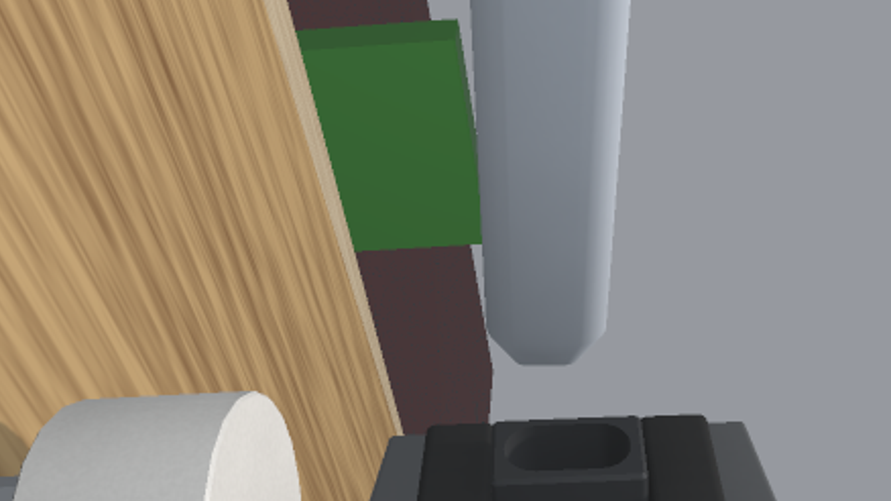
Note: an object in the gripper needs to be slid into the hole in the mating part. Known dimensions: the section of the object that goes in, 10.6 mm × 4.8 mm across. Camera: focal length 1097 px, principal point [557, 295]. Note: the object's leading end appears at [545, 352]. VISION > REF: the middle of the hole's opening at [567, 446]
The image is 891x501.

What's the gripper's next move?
Tilt the object's rear end 3° to the left and 13° further from the camera, pivoting on its leading end. Shift the object 0.0016 m to the right and 0.0018 m nearer to the camera. Then slide it straight in.
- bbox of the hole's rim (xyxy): [504, 423, 630, 470]
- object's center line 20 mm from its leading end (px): [547, 188]
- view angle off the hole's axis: 47°
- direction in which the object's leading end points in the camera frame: [-0.02, 0.67, 0.74]
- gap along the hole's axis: 0.0098 m
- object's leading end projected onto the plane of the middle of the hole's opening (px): [550, 434]
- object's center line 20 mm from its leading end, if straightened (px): [535, 155]
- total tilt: 13°
